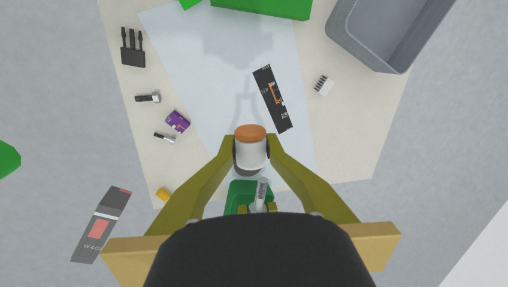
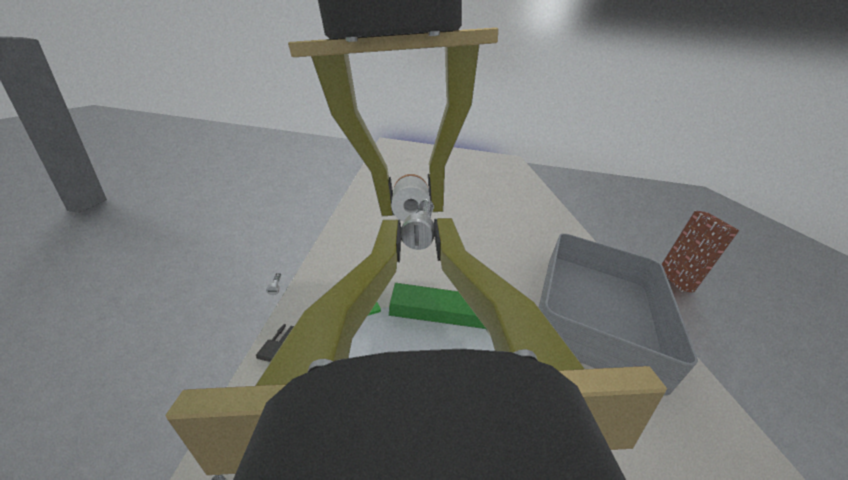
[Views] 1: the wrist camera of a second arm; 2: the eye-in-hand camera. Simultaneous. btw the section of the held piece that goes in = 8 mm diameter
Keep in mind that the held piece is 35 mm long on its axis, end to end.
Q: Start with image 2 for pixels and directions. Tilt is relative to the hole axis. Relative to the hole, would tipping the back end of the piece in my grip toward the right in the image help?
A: Yes
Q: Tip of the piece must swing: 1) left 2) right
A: 1
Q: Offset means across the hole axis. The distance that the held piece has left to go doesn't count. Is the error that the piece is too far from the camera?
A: No
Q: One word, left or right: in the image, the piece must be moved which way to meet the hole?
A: left
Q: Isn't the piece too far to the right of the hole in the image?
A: Yes
